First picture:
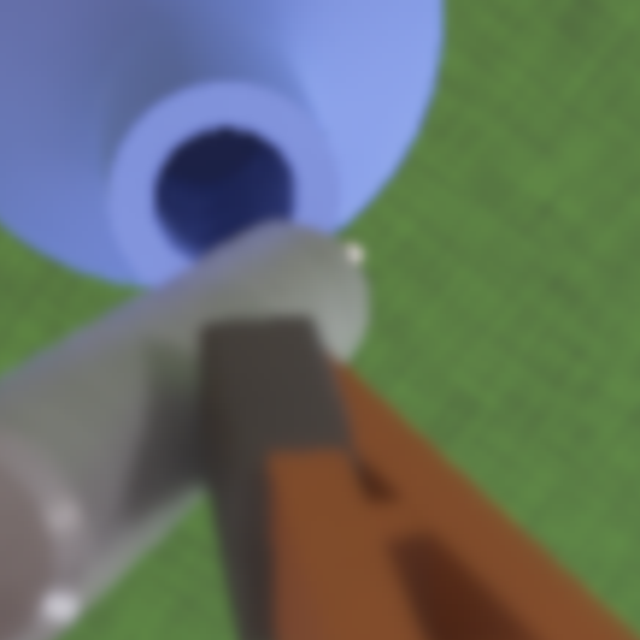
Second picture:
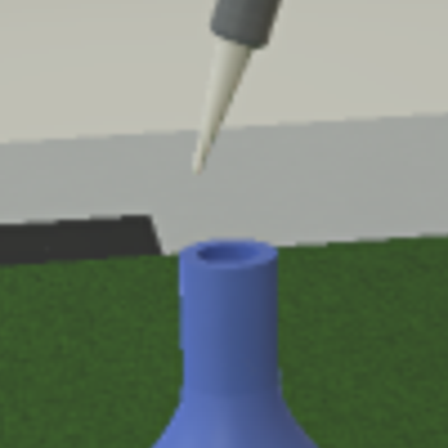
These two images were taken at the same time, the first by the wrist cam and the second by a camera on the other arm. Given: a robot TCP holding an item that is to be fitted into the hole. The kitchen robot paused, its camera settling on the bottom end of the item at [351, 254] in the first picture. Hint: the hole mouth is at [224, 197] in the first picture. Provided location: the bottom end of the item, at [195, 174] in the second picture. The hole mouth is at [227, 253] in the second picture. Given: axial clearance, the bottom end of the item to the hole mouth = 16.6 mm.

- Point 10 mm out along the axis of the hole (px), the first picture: [235, 235]
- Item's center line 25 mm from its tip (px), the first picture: [287, 302]
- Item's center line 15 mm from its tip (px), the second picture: [220, 92]
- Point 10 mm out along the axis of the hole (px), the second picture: [226, 200]
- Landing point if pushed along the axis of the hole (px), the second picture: [198, 263]
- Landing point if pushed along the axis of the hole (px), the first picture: [325, 190]
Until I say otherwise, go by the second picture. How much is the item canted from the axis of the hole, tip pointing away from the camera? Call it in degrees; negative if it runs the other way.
-5
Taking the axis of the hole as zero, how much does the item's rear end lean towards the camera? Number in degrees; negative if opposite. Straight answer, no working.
-5
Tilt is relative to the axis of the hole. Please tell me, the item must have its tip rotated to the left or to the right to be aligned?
To the right.
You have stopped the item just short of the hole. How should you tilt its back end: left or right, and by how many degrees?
Left, 19°
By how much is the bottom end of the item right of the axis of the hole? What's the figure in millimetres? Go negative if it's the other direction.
-5.4
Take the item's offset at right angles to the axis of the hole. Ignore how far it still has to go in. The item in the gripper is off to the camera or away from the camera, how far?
To the camera, 5.8 mm.
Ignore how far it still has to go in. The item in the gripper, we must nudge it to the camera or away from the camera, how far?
Away from the camera, 5.8 mm.
